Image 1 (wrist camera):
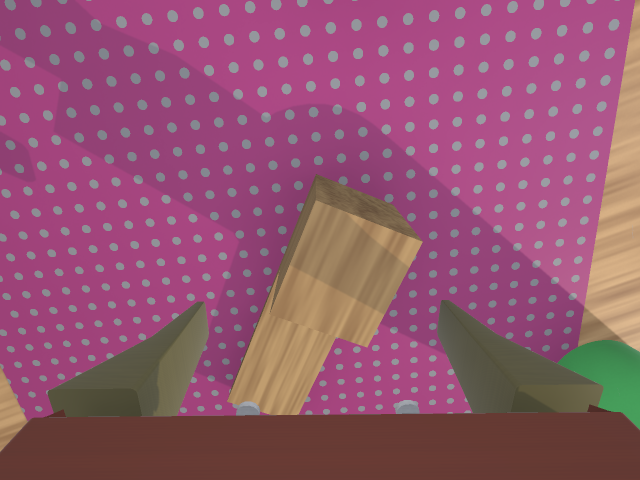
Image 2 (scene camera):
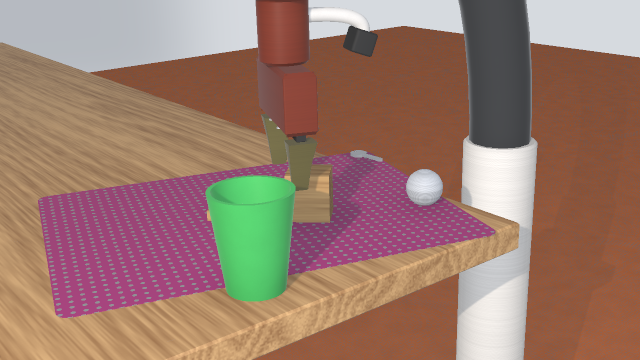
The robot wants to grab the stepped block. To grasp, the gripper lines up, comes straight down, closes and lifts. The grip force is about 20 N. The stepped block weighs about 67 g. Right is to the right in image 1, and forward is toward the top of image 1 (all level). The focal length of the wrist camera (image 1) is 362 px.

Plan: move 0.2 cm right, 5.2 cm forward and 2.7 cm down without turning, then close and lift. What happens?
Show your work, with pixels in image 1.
Open fingertips: [217, 166] and [435, 165]
Their height above the table: 1.5 cm
Way in: clear.
The fingers overlap it by 3.4 cm from their tips.
They meet a corner or a slope.
That's too steep for friction to hold.
Answer: It slips out as the fingers close.

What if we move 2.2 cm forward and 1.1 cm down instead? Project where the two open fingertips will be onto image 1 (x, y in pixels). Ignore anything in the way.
[208, 252] and [435, 251]

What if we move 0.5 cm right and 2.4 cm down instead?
[235, 287] and [432, 286]

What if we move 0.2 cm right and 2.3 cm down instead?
[226, 289] and [426, 288]

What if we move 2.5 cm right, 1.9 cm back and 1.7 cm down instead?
[280, 335] and [479, 334]

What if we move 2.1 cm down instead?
[221, 291] and [423, 290]

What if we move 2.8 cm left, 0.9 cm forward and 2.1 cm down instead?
[151, 273] and [357, 271]

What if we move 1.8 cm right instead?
[256, 318] and [487, 316]
